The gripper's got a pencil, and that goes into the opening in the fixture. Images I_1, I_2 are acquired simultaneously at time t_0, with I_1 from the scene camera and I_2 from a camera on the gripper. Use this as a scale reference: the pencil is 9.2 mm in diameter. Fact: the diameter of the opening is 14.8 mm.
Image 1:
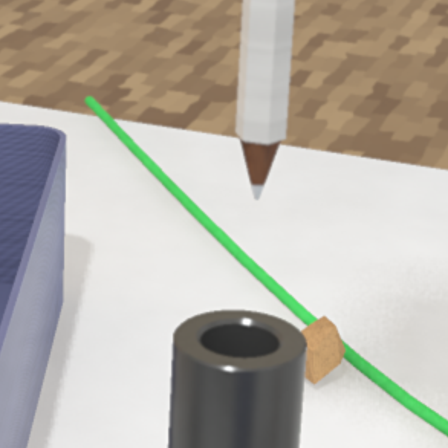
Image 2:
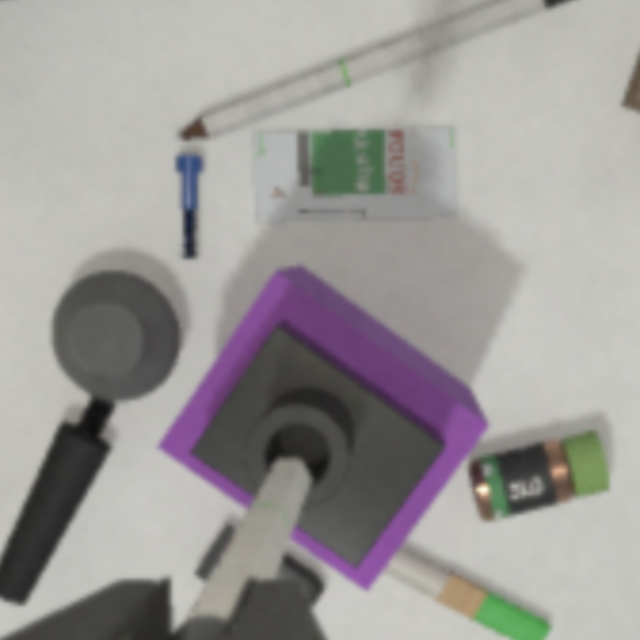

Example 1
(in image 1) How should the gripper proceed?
It's lined up and straight, so push it straight in.
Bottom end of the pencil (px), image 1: (256, 199)
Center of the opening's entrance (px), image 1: (240, 337)
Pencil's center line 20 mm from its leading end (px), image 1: (263, 93)
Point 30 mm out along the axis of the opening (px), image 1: (249, 186)
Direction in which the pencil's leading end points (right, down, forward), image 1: [-0.05, 0.94, 0.33]
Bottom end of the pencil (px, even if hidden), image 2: (293, 468)
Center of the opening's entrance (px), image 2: (297, 457)
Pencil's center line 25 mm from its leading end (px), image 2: (283, 489)
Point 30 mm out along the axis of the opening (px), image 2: (286, 479)
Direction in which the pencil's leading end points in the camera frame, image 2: [0.00, -0.26, 0.97]
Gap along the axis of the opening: 27.0 mm
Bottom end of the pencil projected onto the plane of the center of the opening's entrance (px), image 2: (302, 449)
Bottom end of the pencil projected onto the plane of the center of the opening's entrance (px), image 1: (248, 334)
